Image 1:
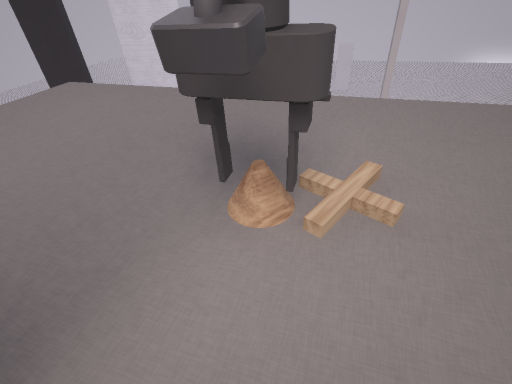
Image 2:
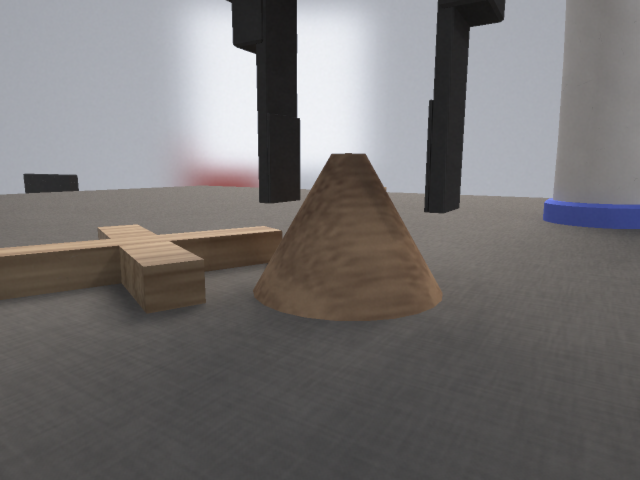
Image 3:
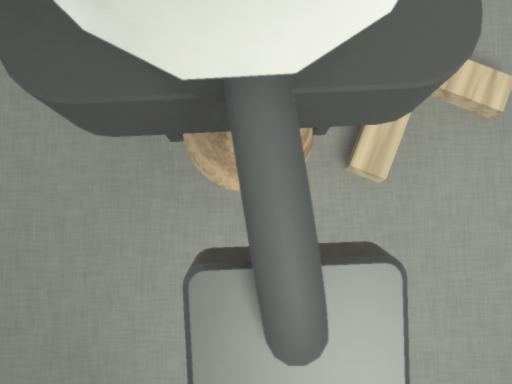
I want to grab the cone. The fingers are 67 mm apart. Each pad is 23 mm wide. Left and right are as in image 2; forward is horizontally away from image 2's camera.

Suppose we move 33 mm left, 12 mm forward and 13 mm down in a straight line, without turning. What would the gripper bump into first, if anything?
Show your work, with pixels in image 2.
Path of the gripper's tip: [352, 205] to [276, 231]
Height above the table: 35 mm to 22 mm
After 15 mm, a finger hits the cone at [398, 220].
Answer: The cone
